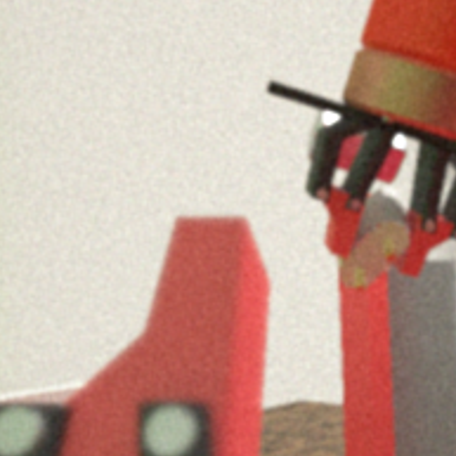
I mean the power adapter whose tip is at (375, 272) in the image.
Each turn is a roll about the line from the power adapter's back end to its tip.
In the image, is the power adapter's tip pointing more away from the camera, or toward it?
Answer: Toward
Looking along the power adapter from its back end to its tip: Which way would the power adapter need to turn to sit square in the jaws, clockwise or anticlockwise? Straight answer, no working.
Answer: Clockwise
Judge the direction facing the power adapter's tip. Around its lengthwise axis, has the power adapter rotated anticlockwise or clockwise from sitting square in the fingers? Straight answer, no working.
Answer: Clockwise
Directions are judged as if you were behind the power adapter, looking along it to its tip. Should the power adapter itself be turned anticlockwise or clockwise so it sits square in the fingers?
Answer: Clockwise
